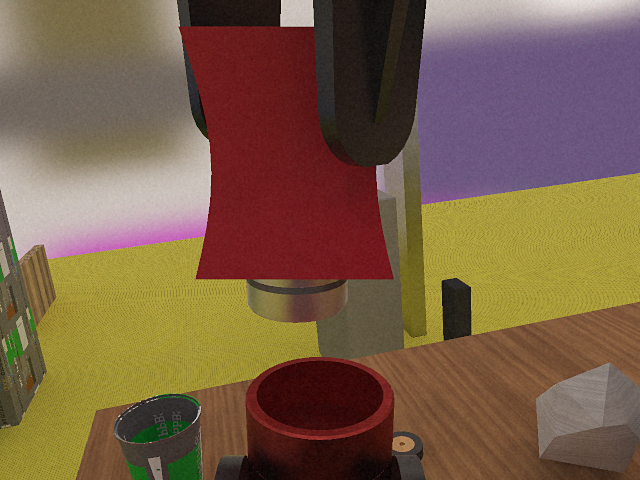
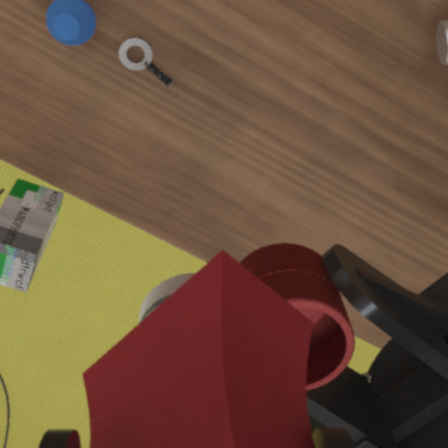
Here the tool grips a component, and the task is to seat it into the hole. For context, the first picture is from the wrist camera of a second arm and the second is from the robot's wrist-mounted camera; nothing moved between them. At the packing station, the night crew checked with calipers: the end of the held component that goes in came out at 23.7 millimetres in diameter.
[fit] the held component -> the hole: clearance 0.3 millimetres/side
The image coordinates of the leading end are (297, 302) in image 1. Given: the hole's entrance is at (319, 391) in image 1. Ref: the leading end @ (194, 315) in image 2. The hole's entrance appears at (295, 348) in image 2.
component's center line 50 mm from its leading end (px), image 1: (294, 83)
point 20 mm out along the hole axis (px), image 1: (319, 294)
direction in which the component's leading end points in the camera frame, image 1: [0.00, 0.96, 0.28]
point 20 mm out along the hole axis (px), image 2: (309, 414)
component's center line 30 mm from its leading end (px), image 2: (195, 425)
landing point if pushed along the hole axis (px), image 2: (194, 296)
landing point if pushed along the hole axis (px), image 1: (297, 329)
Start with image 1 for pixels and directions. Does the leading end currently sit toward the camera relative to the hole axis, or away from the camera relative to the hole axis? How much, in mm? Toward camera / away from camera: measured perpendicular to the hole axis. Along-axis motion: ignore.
away, 28 mm
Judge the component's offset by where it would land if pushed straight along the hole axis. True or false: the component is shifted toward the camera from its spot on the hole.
False
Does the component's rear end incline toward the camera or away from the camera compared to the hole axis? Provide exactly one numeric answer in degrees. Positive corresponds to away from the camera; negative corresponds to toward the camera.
0
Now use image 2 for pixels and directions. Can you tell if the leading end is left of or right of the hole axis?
left
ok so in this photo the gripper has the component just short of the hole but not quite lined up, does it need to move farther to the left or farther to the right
farther to the right
